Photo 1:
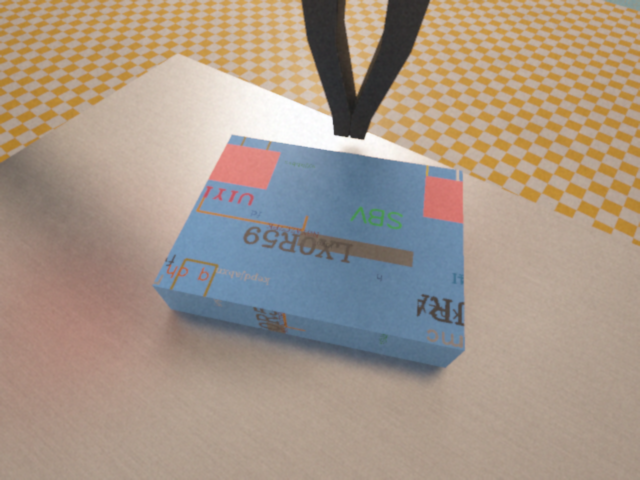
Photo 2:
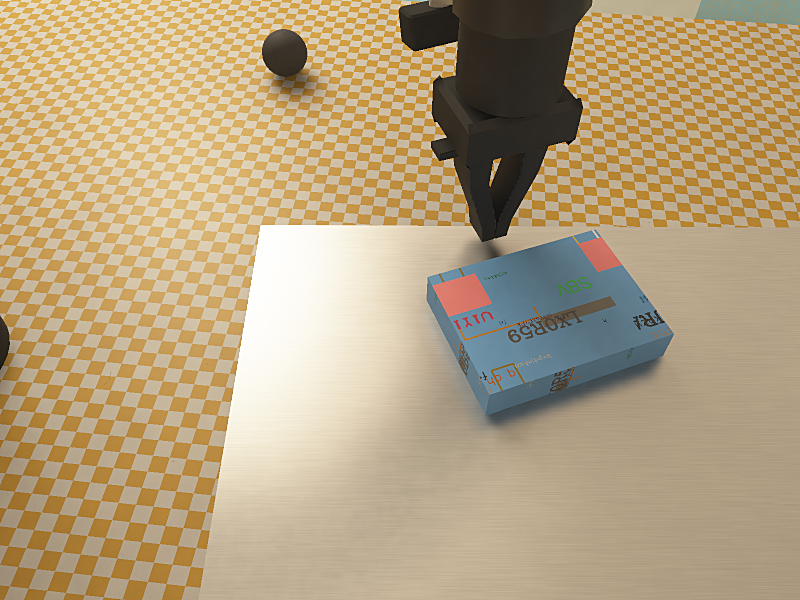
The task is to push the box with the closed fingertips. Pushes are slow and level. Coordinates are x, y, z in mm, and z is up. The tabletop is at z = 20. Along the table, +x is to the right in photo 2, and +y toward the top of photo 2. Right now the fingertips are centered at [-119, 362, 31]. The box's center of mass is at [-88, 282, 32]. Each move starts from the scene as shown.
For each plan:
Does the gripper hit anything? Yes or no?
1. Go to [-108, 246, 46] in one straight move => Yes
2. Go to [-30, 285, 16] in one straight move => Yes
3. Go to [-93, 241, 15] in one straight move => Yes
